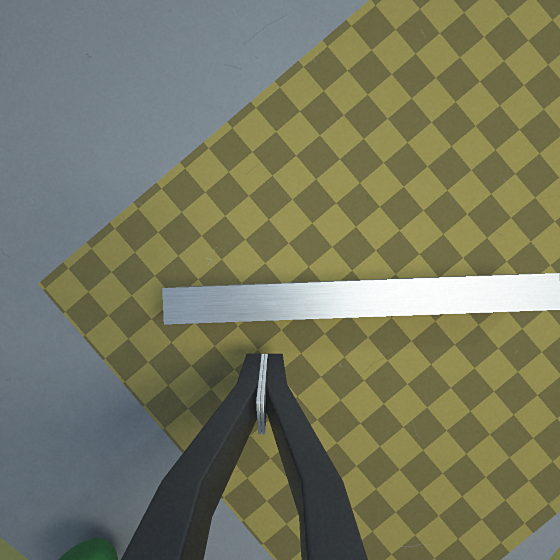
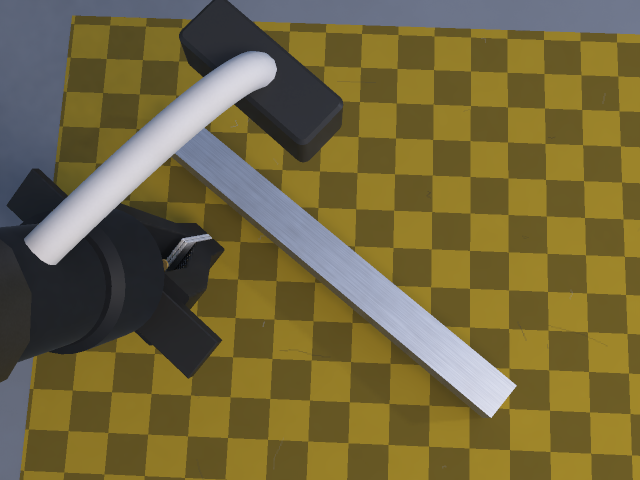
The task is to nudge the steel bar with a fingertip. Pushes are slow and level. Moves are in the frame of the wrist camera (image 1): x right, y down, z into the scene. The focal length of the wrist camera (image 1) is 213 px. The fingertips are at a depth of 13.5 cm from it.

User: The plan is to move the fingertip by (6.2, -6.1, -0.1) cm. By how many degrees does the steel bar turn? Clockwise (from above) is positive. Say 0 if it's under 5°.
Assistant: 10

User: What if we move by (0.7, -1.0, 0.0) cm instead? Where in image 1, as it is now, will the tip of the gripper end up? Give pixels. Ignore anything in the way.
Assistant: (275, 352)

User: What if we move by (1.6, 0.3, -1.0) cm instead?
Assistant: (290, 380)

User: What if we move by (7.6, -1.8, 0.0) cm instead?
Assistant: (384, 339)

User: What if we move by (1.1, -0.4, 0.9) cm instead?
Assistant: (282, 356)

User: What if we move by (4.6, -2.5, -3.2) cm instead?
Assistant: (355, 344)
